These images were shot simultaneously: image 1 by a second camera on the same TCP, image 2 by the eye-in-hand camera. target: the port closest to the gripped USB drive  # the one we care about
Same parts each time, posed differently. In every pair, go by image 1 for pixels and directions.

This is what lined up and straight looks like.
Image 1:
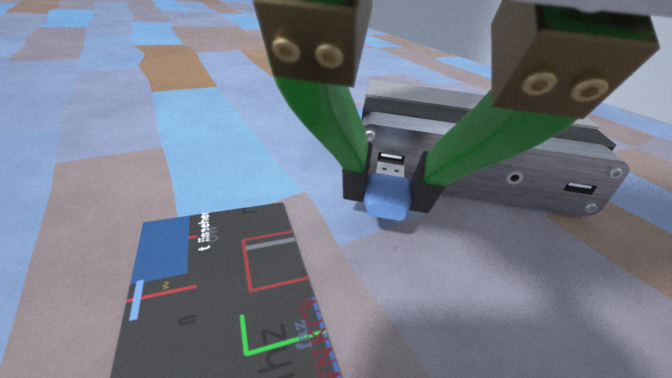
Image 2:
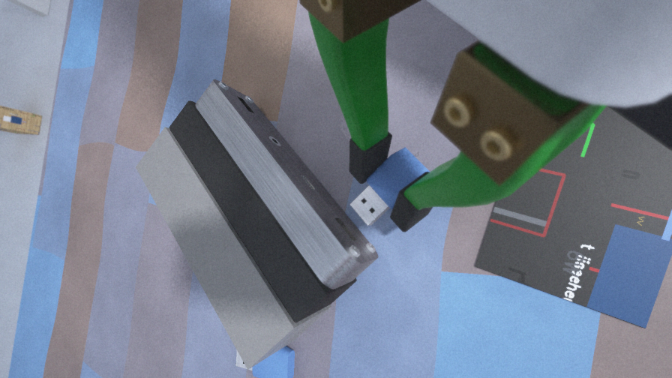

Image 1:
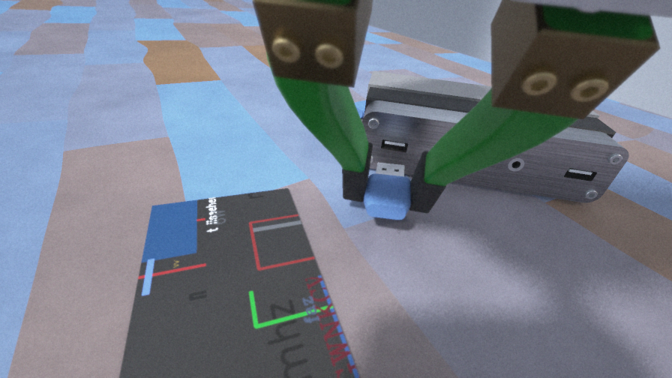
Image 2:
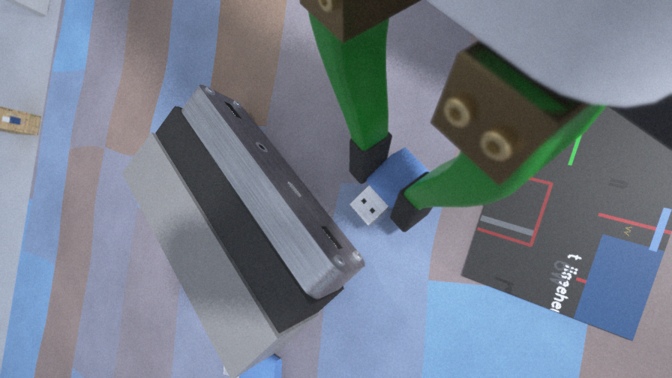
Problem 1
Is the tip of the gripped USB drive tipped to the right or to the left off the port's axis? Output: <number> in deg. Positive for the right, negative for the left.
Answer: 0

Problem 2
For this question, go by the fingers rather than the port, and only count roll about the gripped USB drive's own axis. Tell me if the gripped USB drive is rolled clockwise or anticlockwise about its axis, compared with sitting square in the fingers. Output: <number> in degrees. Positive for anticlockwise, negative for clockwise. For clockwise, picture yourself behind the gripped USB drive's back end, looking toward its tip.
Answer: +4

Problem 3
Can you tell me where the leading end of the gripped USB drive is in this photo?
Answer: (390, 167)

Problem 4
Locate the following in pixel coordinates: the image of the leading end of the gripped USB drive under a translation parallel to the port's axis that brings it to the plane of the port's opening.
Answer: (391, 152)

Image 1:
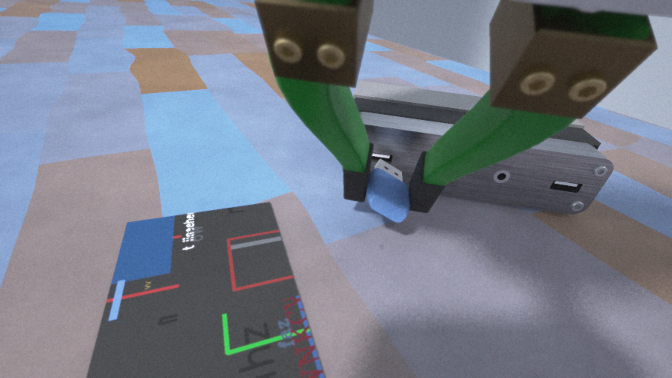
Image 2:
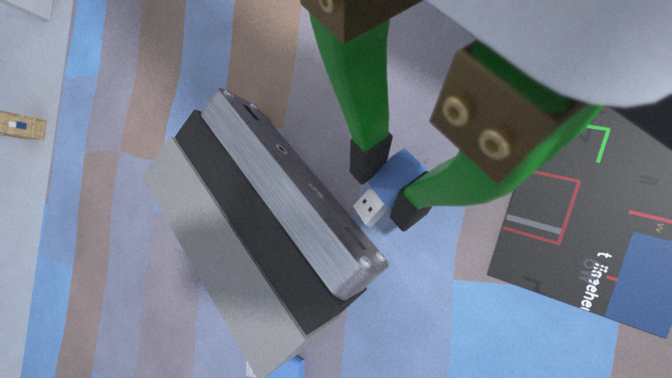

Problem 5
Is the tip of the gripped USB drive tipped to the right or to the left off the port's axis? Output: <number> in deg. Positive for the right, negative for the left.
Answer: -2

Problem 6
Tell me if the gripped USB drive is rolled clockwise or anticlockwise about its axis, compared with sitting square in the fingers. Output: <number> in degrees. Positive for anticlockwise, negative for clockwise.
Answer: -25

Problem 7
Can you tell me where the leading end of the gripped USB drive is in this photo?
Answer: (388, 168)

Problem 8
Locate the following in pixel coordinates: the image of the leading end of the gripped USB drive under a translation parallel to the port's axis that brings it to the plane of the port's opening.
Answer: (388, 160)

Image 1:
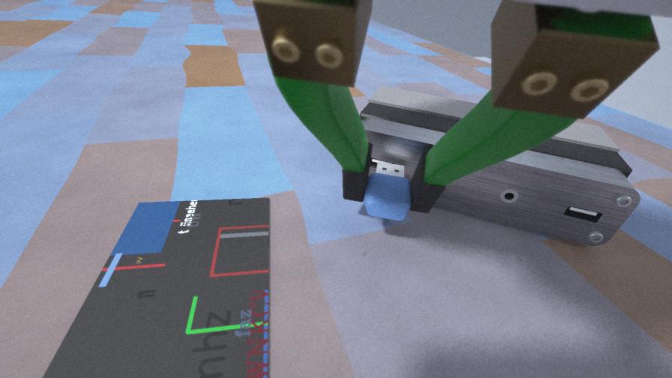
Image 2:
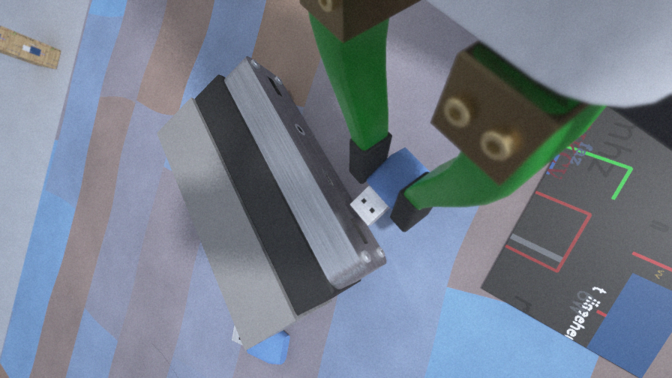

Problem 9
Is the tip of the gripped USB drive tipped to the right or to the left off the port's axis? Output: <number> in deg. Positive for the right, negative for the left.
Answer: -9

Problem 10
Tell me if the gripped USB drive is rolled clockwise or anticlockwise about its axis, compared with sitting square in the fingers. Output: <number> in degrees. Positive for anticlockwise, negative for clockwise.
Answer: 0

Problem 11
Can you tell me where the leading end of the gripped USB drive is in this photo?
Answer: (390, 167)

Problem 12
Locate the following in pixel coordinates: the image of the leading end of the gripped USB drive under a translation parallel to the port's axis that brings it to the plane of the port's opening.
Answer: (392, 163)

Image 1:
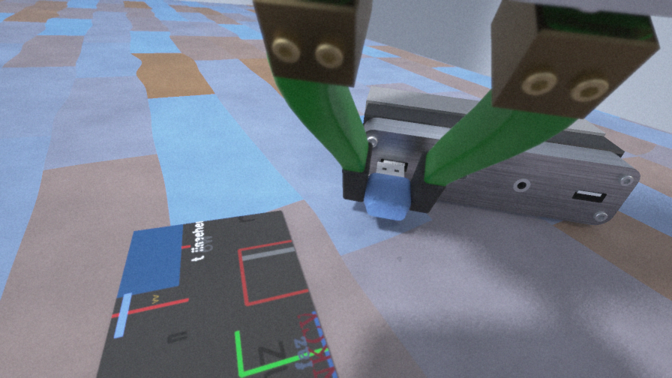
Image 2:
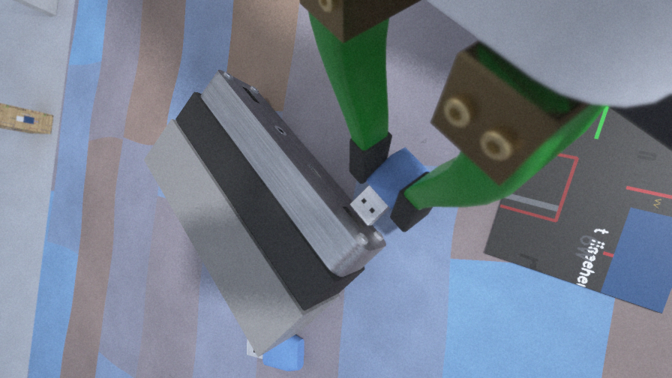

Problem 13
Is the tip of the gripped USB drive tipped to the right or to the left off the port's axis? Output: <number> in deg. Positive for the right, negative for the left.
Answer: 0

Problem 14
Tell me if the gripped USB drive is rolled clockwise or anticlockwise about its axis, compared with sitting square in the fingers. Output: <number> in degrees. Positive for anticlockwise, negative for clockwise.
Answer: 0

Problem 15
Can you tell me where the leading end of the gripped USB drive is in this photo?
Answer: (390, 167)

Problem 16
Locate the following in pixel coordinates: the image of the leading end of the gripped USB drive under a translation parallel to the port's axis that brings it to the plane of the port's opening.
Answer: (390, 164)

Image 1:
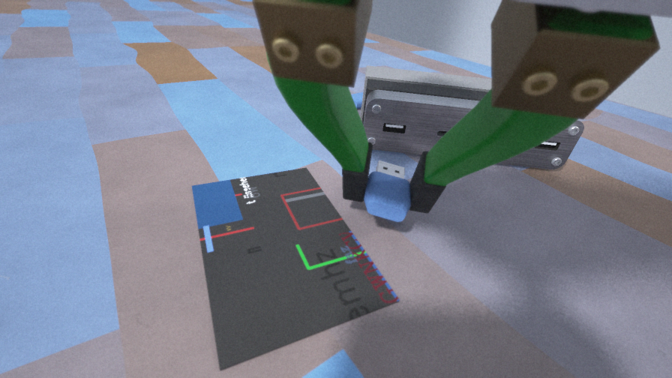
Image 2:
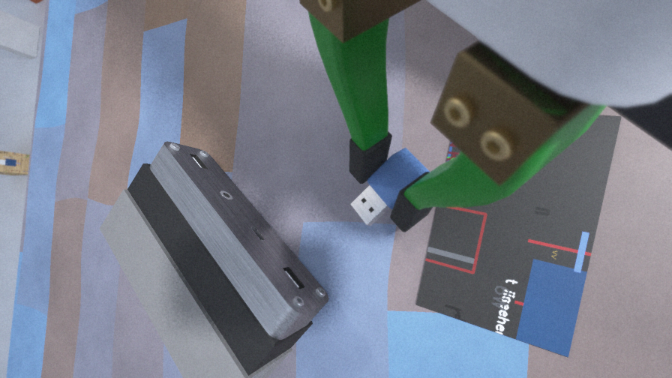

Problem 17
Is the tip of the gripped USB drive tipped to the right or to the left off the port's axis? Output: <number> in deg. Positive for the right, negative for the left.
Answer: +5

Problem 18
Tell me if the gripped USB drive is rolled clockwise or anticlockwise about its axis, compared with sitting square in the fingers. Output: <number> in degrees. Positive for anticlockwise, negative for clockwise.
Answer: -8

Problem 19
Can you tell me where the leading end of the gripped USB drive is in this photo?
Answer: (390, 167)

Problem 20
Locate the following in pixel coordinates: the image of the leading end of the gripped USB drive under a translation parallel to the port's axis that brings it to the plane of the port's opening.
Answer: (386, 130)
